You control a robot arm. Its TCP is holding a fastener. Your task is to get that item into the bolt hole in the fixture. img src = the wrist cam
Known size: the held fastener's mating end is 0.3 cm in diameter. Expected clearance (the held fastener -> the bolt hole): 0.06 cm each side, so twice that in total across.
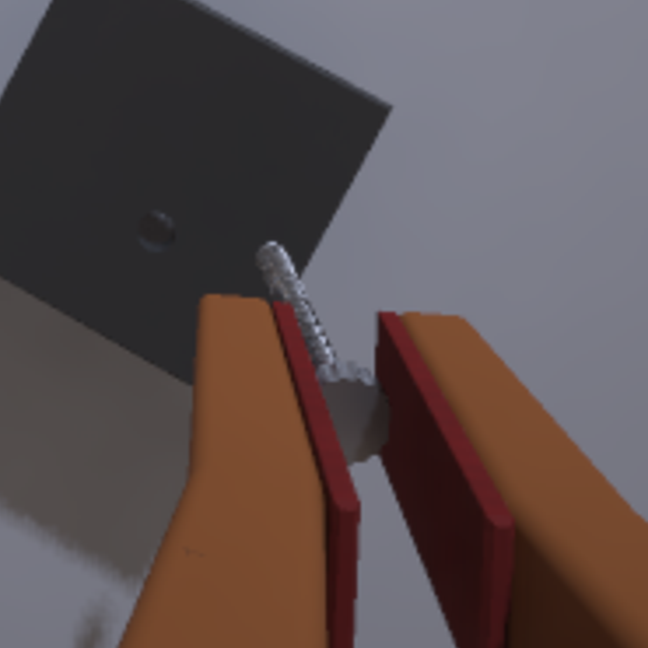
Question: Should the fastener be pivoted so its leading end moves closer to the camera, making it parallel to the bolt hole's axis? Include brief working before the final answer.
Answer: If it were straight, the fastener would be seen about 21° from end-on
It's seen about 31° from end-on
Its rear end leans 31 - 21 = 10° farther from the camera, so its leading end points closer to the camera
Final answer: no
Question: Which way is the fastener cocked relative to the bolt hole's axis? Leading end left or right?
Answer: left
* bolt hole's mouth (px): (156, 232)
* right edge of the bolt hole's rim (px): (175, 229)
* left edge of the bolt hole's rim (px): (136, 235)
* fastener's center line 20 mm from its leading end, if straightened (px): (302, 351)
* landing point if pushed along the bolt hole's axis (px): (257, 215)
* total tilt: 10°
